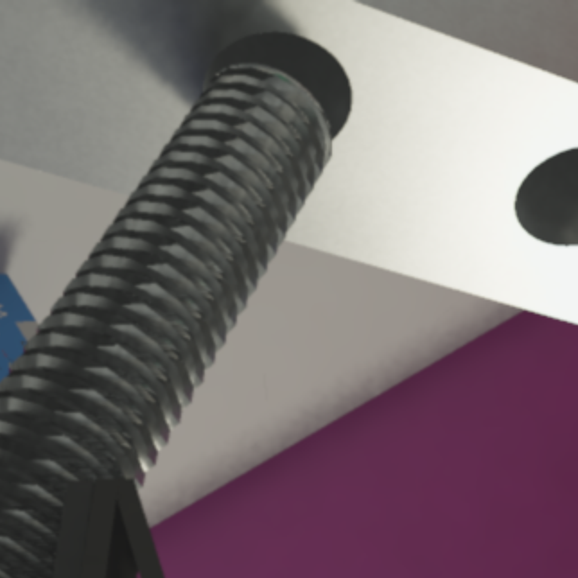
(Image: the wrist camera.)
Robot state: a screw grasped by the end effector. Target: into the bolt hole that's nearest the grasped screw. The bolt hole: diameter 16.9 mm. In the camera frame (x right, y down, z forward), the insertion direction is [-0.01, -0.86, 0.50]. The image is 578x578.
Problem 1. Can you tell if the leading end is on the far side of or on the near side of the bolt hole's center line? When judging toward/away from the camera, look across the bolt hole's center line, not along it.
far side
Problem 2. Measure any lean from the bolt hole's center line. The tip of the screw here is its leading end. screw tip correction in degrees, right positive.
-22
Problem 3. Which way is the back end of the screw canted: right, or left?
It's canted left.
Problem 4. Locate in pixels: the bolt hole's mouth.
(278, 98)
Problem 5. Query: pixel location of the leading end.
(269, 122)
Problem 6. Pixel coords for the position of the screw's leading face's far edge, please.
(268, 172)
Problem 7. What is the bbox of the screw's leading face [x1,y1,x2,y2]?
[211, 64, 329, 176]
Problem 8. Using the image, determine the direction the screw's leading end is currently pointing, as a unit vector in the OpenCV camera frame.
[0.36, -0.80, 0.48]
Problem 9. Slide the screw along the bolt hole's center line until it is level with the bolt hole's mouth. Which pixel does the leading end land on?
(270, 105)
